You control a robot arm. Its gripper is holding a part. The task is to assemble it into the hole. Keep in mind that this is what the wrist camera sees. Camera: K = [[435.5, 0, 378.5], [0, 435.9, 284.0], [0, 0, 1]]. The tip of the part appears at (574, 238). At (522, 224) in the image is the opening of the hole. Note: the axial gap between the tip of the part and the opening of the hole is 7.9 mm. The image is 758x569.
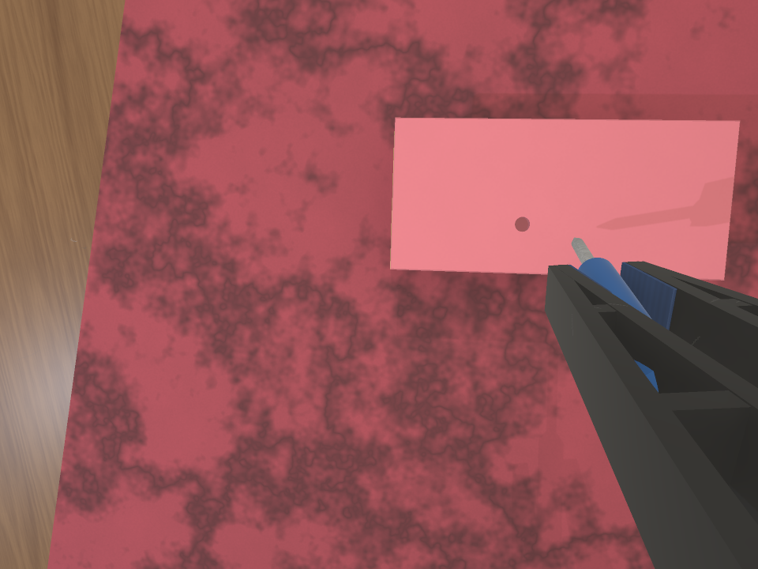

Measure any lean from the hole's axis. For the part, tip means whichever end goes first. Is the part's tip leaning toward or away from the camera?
It's leaning away from the camera.
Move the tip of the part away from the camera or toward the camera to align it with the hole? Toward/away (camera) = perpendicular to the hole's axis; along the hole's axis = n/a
Toward
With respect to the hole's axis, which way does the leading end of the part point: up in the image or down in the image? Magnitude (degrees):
Up, 17°
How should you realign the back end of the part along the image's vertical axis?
Tilt it up
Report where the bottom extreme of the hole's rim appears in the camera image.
(523, 231)
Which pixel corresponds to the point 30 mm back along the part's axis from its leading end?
(595, 272)
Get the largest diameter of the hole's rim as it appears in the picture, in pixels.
15 px
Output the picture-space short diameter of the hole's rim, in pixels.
15 px
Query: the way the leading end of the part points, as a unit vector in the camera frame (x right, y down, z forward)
[0.23, -0.39, 0.89]
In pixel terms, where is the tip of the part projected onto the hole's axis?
(528, 223)
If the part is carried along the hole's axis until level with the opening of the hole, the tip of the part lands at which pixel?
(565, 238)
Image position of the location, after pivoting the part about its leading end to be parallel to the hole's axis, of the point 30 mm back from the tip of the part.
(619, 236)
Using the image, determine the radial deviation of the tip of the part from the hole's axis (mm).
15 mm
